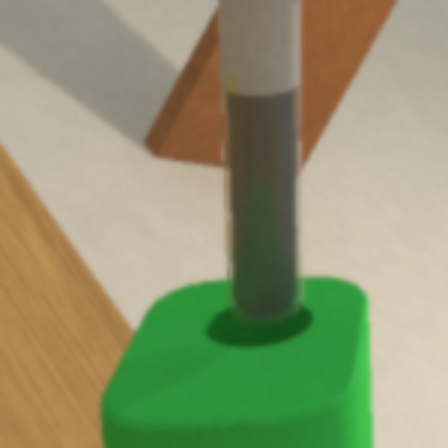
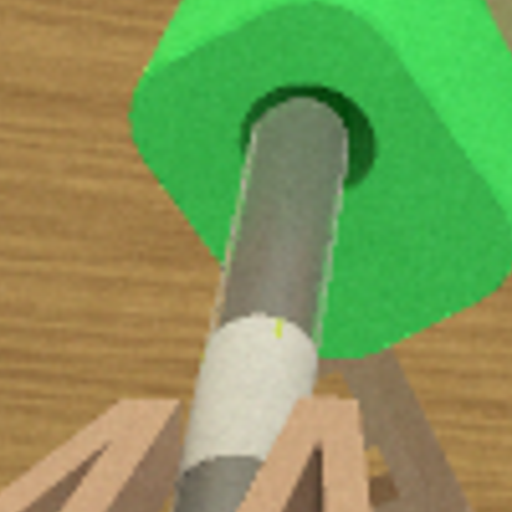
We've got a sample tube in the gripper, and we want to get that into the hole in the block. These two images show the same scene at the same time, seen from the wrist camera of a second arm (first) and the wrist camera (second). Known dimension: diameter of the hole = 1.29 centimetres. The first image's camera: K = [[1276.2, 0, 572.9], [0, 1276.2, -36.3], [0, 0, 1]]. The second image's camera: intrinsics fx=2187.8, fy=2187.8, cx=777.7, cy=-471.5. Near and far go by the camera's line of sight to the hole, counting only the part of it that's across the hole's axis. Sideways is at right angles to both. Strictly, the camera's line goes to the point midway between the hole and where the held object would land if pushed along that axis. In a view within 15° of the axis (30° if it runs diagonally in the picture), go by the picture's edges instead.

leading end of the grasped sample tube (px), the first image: (265, 306)
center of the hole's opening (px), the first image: (259, 322)
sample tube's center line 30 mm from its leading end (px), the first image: (260, 78)
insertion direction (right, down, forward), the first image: [0.00, 0.99, 0.17]
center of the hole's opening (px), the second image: (307, 143)
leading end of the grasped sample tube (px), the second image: (301, 136)
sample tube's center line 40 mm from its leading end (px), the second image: (242, 457)
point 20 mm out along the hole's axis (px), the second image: (260, 274)
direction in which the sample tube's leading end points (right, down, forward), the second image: [-0.09, -0.36, 0.93]
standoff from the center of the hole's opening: 1 mm
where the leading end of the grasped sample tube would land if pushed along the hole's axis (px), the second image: (304, 128)
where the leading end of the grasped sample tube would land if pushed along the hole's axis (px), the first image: (266, 317)

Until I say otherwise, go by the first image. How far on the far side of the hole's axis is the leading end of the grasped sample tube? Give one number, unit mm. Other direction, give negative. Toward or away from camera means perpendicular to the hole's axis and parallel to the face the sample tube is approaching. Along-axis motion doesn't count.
1

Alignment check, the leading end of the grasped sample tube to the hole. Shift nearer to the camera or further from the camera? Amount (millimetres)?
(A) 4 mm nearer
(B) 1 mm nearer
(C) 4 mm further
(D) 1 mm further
B

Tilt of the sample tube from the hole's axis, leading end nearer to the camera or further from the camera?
further

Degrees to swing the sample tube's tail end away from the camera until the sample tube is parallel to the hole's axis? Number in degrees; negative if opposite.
6

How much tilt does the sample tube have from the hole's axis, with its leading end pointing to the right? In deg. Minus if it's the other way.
-1

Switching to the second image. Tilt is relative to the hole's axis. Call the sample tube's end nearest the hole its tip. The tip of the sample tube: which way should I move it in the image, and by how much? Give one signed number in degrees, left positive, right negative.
-6°

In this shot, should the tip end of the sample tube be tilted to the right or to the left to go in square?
It should be tilted to the right.
